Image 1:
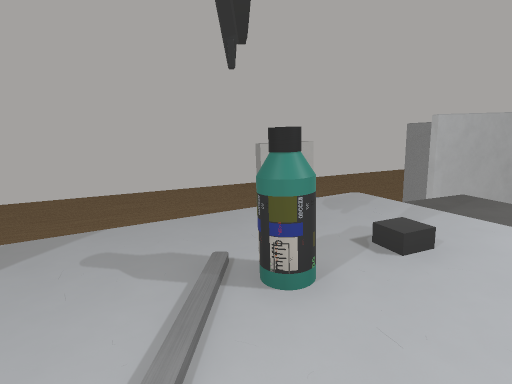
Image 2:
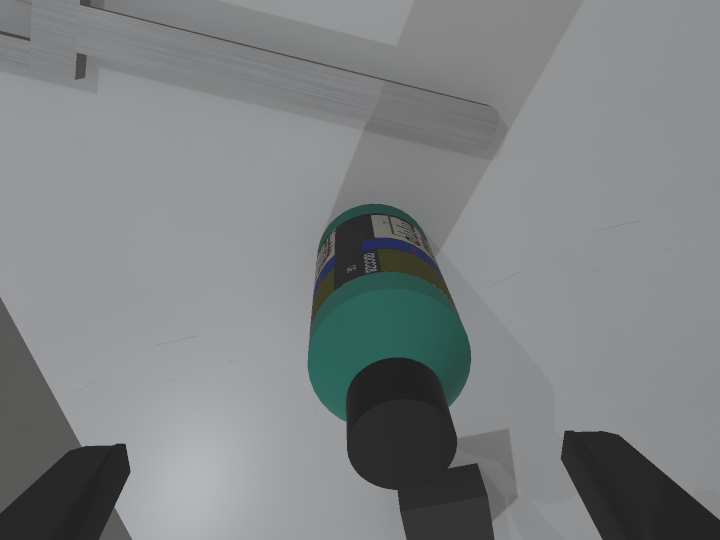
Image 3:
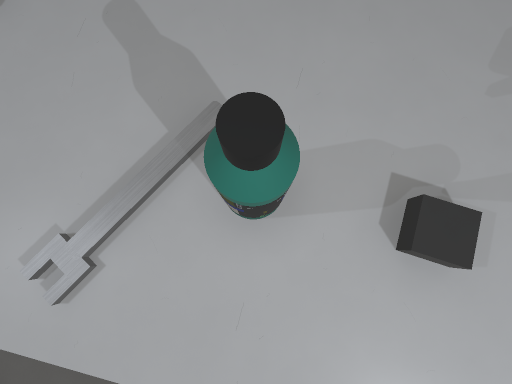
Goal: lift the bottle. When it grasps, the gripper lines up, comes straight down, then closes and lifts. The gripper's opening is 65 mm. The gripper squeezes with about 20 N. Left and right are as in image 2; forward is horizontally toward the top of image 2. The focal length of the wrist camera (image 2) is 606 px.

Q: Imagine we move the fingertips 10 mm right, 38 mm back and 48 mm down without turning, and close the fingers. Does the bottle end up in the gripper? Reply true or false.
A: false

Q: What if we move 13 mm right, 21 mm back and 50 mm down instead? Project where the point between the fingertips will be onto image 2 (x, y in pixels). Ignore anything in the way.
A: [400, 387]
